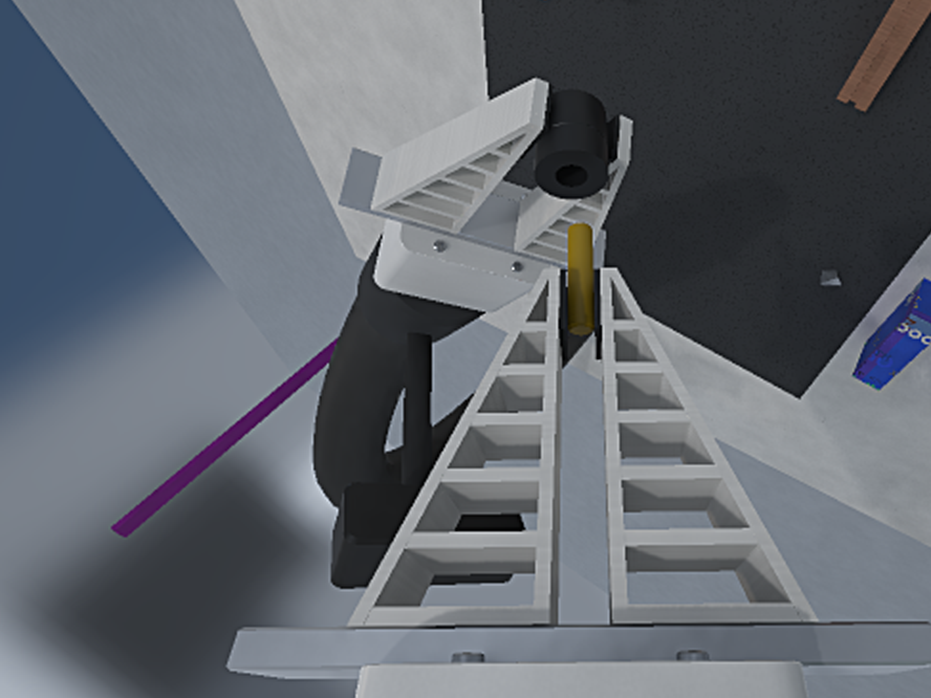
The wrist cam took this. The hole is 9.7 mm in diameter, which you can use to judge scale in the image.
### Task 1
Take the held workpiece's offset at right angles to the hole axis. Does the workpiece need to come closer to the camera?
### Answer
Yes.
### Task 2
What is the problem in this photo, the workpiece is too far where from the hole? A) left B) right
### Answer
B
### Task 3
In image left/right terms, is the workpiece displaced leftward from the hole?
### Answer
No
